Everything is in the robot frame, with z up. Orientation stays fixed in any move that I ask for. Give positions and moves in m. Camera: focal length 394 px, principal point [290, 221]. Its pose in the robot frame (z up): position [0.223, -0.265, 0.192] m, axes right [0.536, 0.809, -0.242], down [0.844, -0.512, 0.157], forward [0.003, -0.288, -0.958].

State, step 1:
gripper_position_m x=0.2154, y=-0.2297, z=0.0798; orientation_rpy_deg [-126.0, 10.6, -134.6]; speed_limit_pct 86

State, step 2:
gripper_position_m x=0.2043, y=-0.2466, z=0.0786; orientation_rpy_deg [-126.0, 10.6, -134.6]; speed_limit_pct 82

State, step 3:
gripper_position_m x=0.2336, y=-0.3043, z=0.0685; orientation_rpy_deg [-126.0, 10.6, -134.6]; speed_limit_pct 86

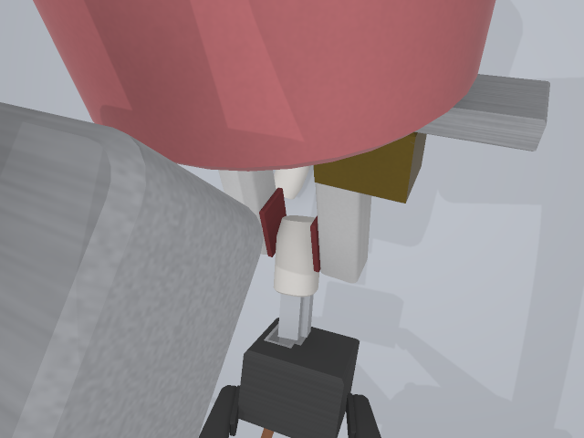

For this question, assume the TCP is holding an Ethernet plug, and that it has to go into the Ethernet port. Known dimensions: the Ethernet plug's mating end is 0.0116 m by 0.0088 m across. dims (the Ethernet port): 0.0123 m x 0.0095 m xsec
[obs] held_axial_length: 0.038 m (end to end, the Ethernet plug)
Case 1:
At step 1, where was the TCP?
x=0.2154, y=-0.2297, z=0.0798

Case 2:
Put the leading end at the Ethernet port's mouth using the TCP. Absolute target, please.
x=0.2331, y=-0.3073, z=0.0685
